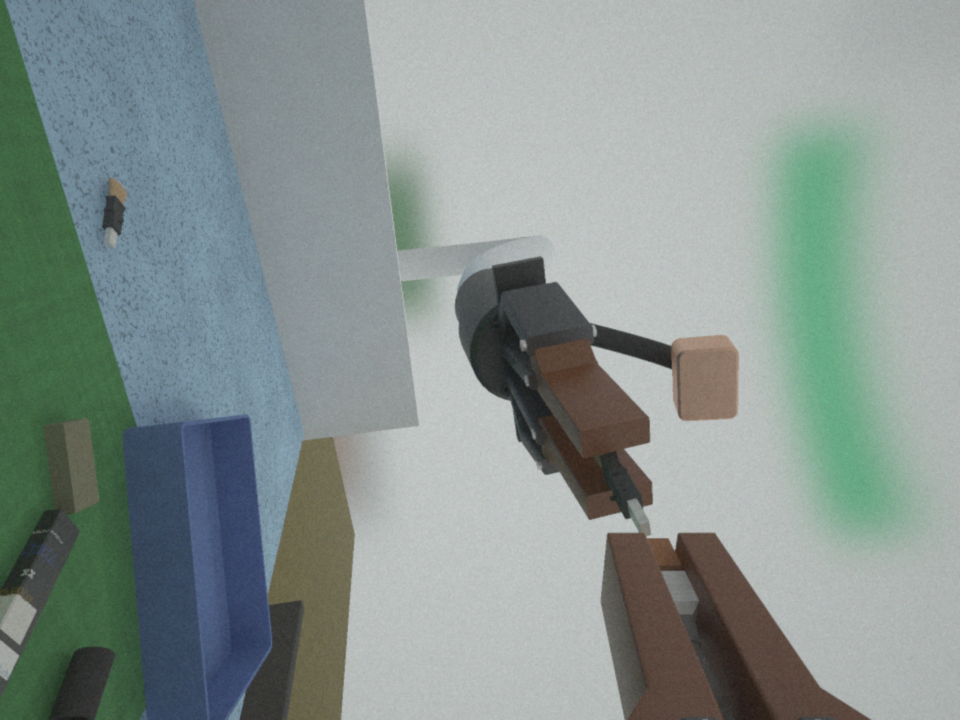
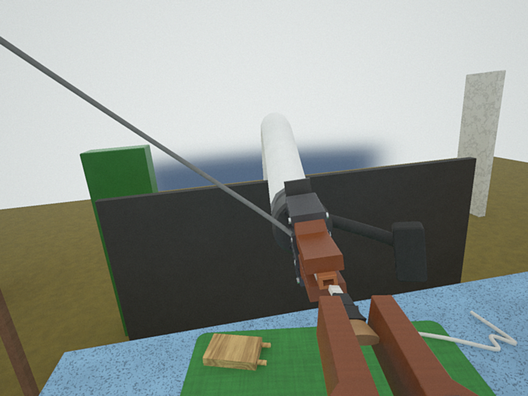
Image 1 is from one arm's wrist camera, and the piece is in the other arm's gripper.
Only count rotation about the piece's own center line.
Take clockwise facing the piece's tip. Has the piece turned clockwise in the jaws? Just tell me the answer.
No
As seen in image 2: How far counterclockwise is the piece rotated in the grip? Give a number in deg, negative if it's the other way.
-7
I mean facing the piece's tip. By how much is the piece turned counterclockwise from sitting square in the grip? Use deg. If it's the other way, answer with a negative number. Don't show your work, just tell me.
+7
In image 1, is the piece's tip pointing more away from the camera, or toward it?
Toward
